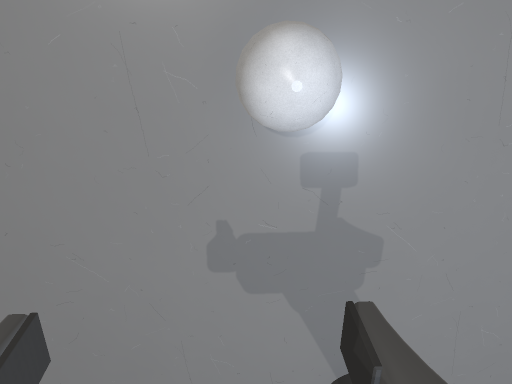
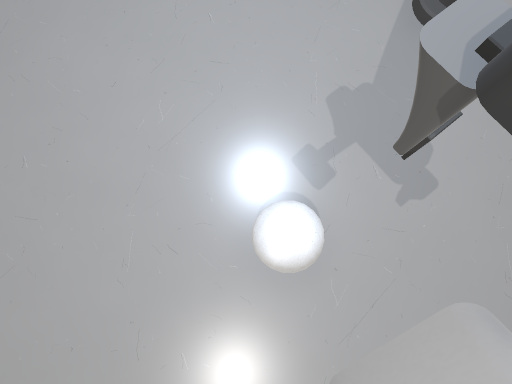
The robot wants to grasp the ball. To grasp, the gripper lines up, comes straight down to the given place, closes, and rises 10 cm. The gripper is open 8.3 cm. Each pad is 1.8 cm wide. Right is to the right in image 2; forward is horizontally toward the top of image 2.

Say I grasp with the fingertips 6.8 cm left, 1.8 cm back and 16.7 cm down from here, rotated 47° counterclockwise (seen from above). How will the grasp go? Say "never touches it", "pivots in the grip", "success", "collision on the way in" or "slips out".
slips out
